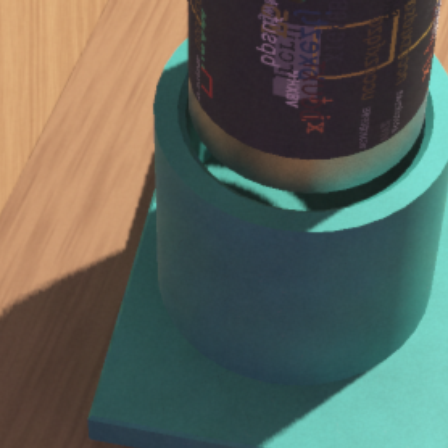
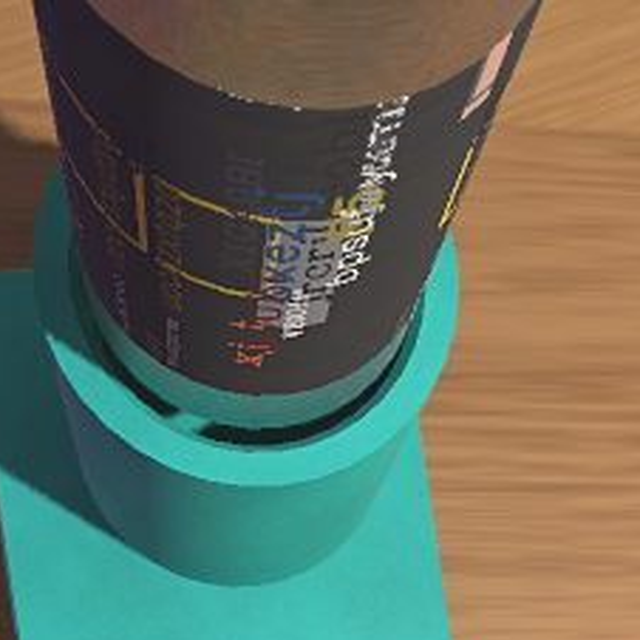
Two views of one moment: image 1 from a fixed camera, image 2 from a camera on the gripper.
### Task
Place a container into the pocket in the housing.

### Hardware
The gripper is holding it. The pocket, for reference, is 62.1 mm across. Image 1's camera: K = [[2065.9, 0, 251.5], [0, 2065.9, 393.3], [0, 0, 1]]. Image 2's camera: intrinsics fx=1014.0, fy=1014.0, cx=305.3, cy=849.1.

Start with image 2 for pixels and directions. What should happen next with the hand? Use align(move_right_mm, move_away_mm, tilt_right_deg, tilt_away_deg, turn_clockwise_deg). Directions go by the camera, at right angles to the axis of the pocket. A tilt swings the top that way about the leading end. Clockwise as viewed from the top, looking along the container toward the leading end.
align(0.0, 0.0, 0, 0, 0)

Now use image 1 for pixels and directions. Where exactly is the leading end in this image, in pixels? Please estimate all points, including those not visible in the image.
[306, 104]

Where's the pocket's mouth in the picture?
[305, 110]

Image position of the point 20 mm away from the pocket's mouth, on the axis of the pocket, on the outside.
[309, 57]

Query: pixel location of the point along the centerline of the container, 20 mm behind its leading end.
[310, 51]

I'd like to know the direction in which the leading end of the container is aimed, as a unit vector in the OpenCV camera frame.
[-0.02, 0.54, 0.84]

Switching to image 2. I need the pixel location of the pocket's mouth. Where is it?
[250, 274]

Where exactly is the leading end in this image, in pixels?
[251, 267]

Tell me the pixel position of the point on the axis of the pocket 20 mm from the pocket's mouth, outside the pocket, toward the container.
[258, 204]

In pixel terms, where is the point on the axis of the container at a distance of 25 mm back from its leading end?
[261, 175]

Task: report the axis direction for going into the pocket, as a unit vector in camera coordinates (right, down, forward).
[-0.12, 0.01, 0.99]

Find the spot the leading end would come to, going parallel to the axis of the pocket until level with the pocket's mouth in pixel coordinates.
[250, 274]

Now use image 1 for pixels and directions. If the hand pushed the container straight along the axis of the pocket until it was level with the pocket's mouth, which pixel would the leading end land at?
[306, 110]
